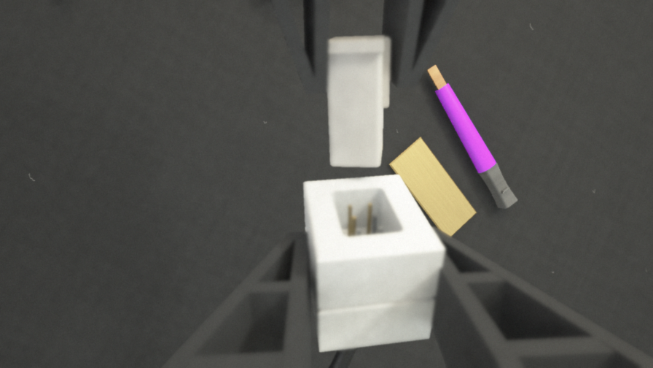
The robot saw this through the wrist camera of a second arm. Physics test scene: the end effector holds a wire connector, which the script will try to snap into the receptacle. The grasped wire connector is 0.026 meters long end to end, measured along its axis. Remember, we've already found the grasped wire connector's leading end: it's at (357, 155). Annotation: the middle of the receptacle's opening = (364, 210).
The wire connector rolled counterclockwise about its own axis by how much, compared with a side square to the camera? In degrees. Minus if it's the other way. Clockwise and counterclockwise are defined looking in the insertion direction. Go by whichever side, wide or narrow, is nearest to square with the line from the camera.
-5

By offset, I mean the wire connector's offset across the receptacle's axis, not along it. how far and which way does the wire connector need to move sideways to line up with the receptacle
1.9 mm right

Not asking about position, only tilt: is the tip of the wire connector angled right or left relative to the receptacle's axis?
Right

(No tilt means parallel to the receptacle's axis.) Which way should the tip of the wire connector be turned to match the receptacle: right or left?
Left

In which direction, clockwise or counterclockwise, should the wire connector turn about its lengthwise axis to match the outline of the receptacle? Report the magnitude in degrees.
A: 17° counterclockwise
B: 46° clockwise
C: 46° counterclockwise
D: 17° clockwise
A

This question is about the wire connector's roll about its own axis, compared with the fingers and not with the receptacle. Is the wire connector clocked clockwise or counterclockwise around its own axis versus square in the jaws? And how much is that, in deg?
Clockwise, 21°

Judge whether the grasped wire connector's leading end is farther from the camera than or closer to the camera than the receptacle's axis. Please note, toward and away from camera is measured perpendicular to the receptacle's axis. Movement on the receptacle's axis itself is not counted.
Farther

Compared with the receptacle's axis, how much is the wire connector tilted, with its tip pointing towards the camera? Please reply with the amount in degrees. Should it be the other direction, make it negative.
6

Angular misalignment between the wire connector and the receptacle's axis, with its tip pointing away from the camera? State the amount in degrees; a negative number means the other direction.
-6
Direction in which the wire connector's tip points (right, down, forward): [0.04, 0.92, 0.39]
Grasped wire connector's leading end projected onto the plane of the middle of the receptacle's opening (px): (357, 165)
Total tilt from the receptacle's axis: 7°
